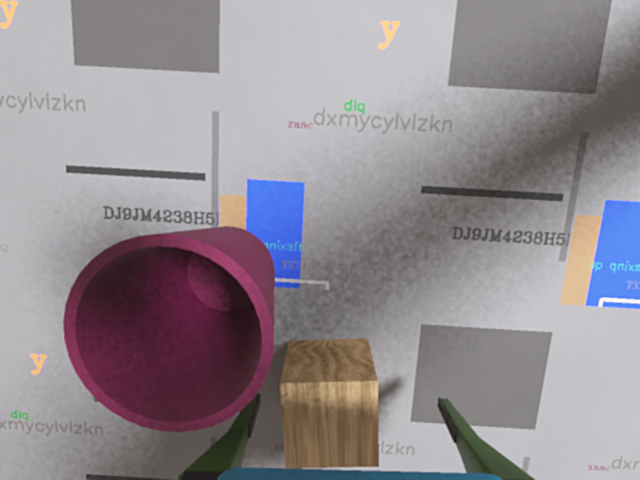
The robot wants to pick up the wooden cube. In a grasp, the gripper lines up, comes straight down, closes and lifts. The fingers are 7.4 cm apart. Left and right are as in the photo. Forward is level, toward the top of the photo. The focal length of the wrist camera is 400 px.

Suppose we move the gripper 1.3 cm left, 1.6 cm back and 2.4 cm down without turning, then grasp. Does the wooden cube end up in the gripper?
Yes

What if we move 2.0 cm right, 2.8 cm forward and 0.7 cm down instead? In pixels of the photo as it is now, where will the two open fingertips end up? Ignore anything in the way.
(308, 330) and (485, 333)

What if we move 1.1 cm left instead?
(234, 397) and (411, 401)

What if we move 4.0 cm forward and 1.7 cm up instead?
(249, 324) and (456, 328)

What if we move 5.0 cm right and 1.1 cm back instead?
(378, 422) and (555, 427)

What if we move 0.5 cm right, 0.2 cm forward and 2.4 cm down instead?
(279, 364) and (435, 367)
